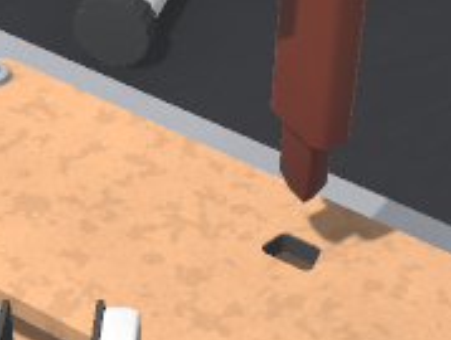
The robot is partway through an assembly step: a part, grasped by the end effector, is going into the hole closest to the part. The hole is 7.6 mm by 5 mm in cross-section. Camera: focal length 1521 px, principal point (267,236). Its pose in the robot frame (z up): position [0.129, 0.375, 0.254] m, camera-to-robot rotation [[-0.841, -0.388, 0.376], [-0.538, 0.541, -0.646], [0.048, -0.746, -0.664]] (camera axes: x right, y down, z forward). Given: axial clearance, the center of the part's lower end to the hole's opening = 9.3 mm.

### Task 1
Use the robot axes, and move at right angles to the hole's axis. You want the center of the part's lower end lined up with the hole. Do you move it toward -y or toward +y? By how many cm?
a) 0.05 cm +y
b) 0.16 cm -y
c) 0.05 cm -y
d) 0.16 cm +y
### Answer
d
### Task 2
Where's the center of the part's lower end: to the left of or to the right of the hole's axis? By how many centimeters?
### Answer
0.07 cm right
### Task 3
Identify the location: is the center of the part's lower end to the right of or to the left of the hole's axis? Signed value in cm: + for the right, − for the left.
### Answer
0.07
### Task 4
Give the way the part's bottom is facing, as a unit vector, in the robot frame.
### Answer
[0.01, 0.01, -1.00]
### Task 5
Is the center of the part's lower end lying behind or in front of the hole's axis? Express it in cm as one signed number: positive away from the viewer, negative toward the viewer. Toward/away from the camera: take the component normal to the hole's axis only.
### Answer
0.14
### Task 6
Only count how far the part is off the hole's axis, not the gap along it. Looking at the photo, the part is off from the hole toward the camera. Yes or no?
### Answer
No
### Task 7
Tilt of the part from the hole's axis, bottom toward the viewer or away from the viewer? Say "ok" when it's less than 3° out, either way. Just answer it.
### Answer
ok
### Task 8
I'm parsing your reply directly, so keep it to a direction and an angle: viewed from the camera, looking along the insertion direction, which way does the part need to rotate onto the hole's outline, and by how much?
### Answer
counterclockwise 24°
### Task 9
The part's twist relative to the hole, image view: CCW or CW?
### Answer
CW
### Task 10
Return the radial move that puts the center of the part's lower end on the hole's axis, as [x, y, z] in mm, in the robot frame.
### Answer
[-0.1, 1.6, 0.0]
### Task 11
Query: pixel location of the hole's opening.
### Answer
(293,250)
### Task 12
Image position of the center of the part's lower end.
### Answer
(302,192)
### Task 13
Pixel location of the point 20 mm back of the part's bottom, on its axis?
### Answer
(314,71)
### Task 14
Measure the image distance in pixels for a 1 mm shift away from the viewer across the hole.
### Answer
4.8
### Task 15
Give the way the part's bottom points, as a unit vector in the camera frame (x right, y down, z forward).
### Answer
[-0.06, 0.75, 0.66]
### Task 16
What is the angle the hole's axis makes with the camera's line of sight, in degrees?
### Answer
48
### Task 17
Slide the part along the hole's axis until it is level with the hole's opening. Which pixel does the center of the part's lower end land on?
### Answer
(298,244)
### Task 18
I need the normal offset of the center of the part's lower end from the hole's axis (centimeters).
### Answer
0.16
